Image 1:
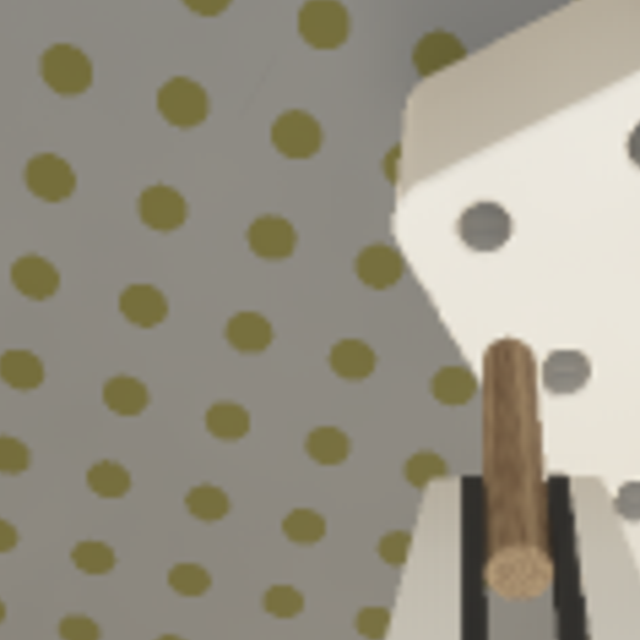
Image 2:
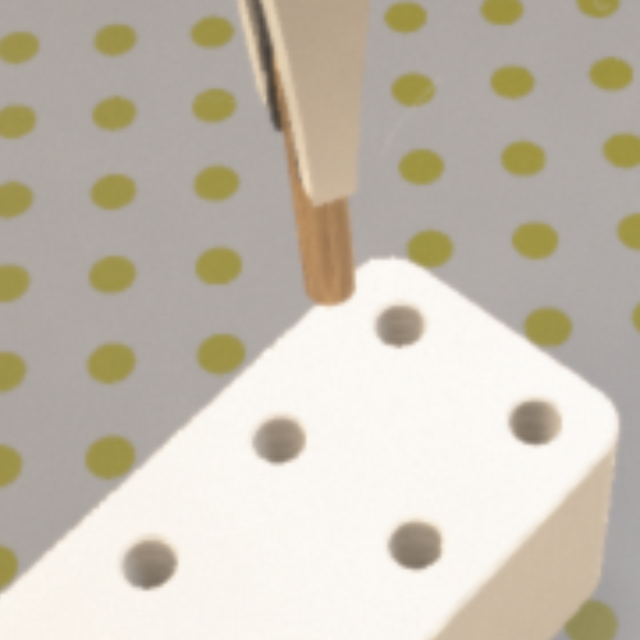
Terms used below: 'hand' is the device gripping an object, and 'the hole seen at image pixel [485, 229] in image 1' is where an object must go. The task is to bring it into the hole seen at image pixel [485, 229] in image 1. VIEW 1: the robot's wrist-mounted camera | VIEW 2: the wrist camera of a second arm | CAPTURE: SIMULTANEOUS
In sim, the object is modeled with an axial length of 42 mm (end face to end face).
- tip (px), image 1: (508, 361)
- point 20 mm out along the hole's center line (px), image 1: (487, 298)
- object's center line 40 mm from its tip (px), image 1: (519, 559)
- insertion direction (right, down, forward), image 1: [0.00, -0.51, 0.86]
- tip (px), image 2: (330, 285)
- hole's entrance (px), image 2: (399, 323)
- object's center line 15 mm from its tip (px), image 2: (322, 212)
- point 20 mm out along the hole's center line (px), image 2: (393, 234)
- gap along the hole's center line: 1.75 cm
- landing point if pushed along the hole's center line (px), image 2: (339, 361)
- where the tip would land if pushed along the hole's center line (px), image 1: (505, 297)

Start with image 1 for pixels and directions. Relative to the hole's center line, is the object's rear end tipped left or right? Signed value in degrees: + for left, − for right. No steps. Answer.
0

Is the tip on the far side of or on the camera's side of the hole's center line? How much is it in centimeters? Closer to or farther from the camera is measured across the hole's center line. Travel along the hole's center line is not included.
far side, 0.99 cm

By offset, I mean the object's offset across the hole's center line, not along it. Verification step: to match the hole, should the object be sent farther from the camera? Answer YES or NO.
NO

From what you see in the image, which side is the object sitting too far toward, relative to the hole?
The right

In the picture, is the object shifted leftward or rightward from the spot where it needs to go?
It's shifted rightward.
